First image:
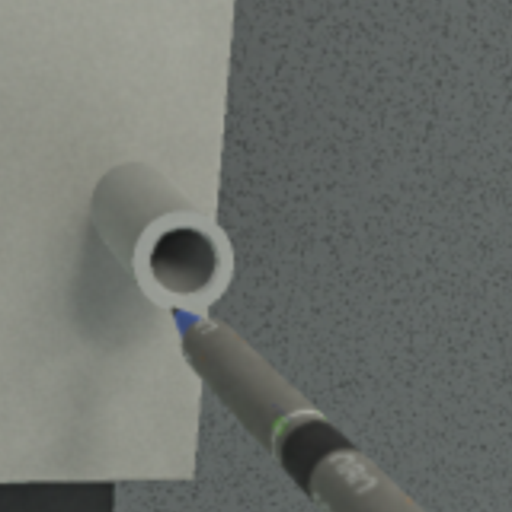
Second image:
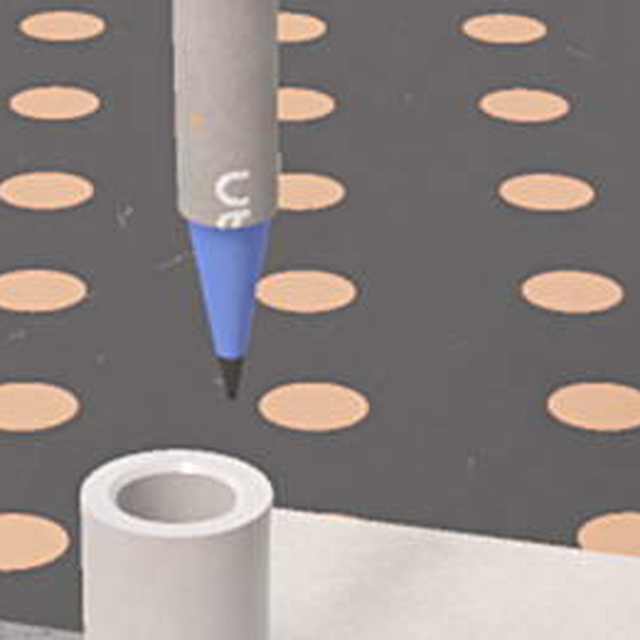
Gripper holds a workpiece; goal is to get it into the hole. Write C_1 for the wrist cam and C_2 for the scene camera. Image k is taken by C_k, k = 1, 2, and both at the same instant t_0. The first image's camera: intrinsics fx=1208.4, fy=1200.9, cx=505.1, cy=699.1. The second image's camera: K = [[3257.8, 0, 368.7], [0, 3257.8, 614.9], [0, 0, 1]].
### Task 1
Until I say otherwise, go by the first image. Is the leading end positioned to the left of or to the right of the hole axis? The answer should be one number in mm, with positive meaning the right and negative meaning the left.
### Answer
-4.5

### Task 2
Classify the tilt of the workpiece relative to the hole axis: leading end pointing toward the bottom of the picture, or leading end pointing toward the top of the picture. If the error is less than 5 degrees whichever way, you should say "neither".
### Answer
neither

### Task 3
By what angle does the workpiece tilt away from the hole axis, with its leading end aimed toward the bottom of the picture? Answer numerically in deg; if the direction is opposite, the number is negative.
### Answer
+3.3

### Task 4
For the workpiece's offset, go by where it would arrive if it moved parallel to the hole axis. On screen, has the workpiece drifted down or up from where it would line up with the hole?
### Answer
Down

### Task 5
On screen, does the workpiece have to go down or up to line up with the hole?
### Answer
Up
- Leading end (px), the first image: (173, 309)
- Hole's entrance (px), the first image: (184, 262)
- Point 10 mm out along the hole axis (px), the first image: (203, 284)
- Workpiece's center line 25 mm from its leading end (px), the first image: (225, 362)
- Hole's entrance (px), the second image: (176, 492)
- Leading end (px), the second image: (232, 397)
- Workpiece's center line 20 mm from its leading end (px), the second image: (228, 178)
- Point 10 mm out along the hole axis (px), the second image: (176, 383)
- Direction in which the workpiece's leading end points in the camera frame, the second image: [-0.01, 0.85, 0.53]
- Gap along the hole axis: 6.8 mm
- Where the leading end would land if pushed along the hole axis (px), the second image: (231, 471)
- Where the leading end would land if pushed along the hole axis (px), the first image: (161, 294)

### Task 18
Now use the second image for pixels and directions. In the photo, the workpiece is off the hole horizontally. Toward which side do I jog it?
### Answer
The left side
